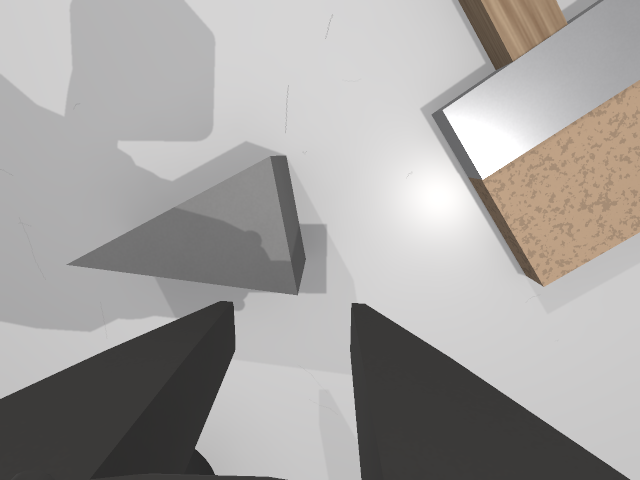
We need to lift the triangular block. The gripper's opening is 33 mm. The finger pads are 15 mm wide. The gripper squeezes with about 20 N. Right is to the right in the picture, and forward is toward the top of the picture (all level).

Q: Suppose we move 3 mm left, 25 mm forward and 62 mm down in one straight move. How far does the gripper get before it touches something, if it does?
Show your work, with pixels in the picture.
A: Path of the gripper's tip: (292, 325) to (299, 207)
Height above the table: 39 mm to -22 mm
After 7 mm, a finger hits the triangular block at (234, 286).
Answer: About 7 mm

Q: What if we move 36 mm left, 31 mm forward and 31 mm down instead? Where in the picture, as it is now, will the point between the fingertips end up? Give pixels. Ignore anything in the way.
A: (196, 202)

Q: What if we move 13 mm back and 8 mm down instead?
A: (295, 351)

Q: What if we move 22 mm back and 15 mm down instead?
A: (298, 363)

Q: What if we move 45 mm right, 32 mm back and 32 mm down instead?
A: (419, 364)

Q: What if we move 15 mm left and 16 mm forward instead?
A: (235, 270)
